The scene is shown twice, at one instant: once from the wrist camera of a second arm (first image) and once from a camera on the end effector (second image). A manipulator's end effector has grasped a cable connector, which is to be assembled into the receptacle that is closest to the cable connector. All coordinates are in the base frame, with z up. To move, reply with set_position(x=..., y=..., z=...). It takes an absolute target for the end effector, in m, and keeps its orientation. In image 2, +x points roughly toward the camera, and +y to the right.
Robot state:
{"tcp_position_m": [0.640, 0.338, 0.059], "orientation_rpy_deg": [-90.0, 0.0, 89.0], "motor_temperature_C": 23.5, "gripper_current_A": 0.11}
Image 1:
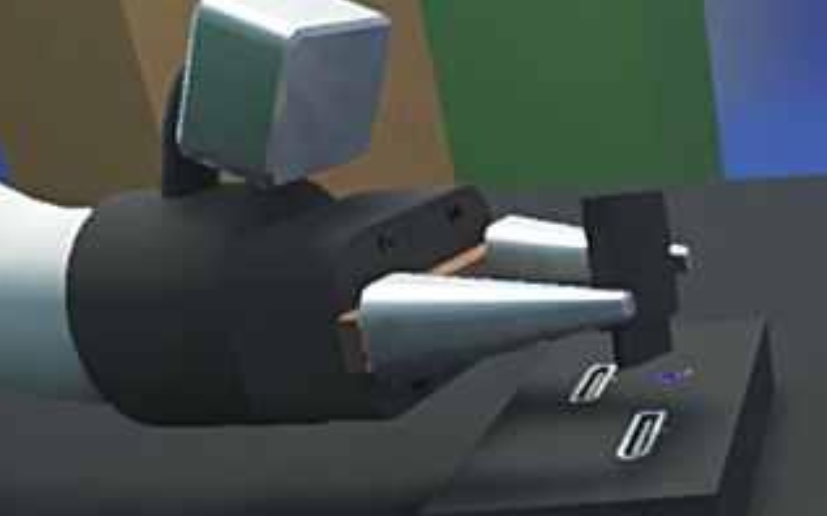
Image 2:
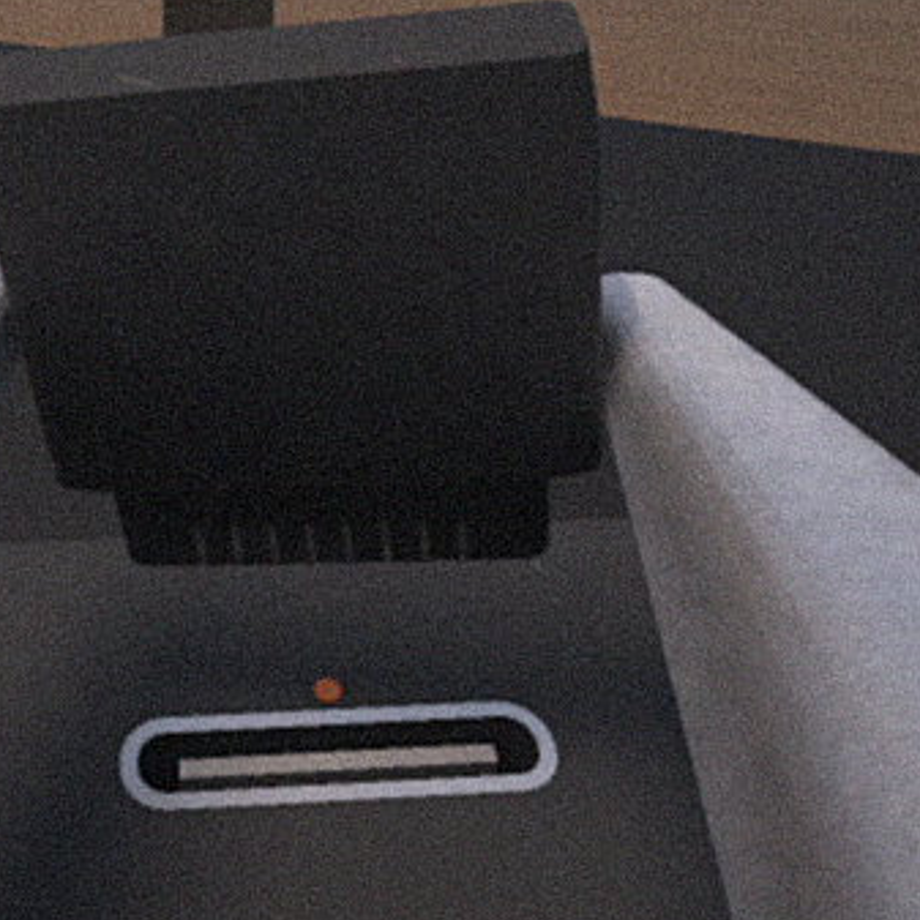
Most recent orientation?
[-90.0, 0.0, 89.0]
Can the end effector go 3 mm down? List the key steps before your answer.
Now at [0.640, 0.338, 0.059]
Move by [0.000, 0.000, -0.003]
x: 0.640 + 0.000 = 0.640
y: 0.338 + 0.000 = 0.338
z: 0.059 - 0.003 = 0.056
So: set_position(x=0.640, y=0.338, z=0.056)
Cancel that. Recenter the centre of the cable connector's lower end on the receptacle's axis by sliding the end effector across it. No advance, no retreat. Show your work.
Now at [0.640, 0.338, 0.059]
Move by [0.003, 0.002, 0.000]
x: 0.640 + 0.003 = 0.643
y: 0.338 + 0.002 = 0.340
z: 0.059 + 0.000 = 0.059
So: set_position(x=0.643, y=0.340, z=0.059)
